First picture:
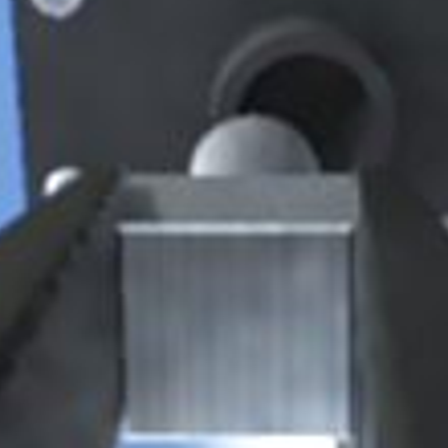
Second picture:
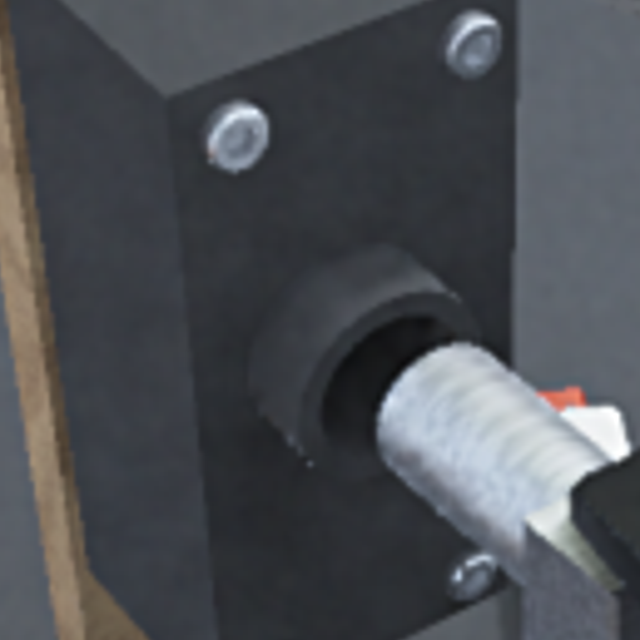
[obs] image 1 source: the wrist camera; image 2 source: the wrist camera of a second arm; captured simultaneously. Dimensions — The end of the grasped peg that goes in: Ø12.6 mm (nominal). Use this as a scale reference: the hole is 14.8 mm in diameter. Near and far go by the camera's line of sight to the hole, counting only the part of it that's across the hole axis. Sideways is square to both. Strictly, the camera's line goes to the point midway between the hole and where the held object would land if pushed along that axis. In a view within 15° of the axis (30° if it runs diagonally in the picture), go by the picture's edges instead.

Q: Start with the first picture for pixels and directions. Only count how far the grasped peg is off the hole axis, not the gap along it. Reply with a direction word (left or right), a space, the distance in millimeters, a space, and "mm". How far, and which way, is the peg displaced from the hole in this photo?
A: left 6.0 mm
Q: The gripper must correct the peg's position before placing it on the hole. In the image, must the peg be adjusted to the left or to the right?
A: To the right
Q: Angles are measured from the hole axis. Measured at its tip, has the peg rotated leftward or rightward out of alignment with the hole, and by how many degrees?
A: Rightward, 3.9°
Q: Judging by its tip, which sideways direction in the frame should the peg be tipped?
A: Left
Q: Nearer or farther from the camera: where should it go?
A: nearer
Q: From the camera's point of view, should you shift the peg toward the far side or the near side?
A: The near side
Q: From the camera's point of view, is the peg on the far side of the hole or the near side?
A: The far side
